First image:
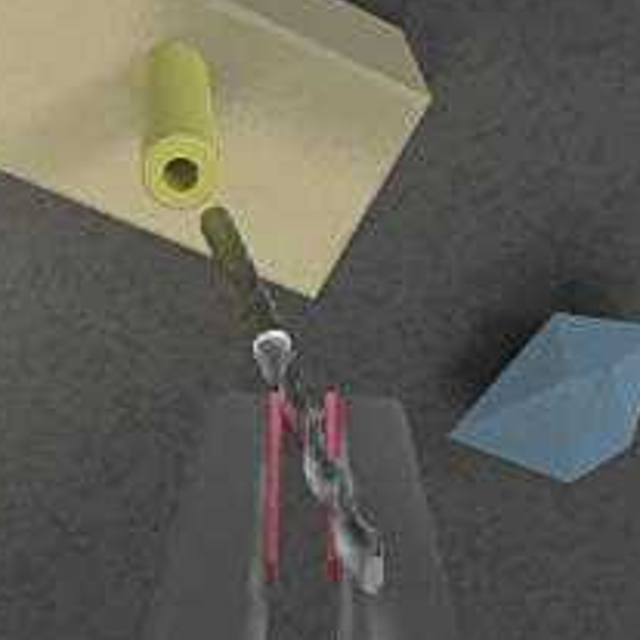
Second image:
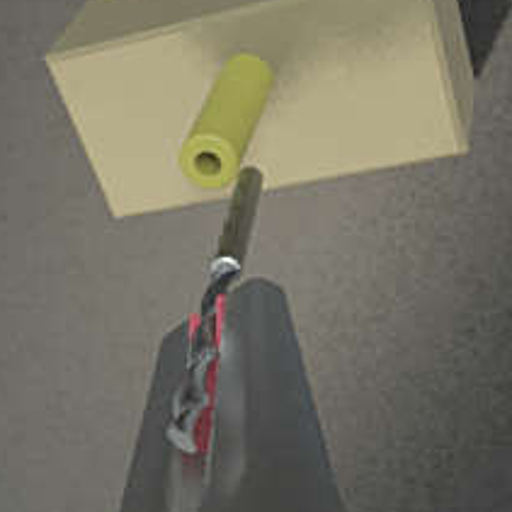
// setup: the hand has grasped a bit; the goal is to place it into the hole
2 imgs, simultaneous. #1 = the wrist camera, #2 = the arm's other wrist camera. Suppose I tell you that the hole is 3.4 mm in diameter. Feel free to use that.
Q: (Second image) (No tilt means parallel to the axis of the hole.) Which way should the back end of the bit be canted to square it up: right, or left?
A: It should be canted left.

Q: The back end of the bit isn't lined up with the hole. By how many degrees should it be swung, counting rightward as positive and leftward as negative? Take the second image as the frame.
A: -3°

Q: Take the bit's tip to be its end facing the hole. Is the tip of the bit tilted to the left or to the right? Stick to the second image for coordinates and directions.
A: The tip is tilted to the left.

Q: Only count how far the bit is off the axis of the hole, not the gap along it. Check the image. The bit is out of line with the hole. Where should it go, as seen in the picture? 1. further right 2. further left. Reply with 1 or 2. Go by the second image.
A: 2

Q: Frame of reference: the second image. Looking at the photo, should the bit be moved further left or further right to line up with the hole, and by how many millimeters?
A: Further left, 5 mm

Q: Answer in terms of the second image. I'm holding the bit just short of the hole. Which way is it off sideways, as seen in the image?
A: Right.

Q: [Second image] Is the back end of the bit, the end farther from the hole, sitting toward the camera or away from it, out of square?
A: Toward the camera

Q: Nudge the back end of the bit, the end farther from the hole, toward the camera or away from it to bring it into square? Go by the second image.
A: Away from it

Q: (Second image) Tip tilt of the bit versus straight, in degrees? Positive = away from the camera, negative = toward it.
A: +7°
